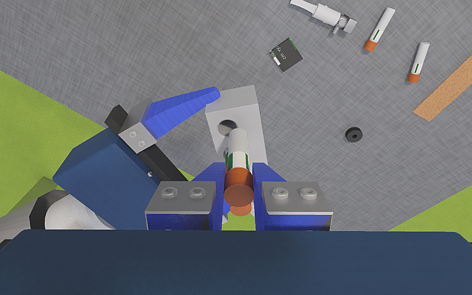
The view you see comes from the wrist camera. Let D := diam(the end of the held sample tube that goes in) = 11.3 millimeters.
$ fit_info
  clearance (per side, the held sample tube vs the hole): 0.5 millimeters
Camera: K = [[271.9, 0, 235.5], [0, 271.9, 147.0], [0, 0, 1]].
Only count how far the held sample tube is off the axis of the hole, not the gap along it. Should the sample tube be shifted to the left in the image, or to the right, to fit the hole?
It should be shifted to the left.
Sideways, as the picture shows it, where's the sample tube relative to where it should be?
Too far right
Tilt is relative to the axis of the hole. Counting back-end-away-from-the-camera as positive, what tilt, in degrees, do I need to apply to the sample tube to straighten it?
2.9 degrees
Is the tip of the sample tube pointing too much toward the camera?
No
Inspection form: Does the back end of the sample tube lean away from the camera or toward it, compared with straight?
The back end leans 2.9° toward the camera.
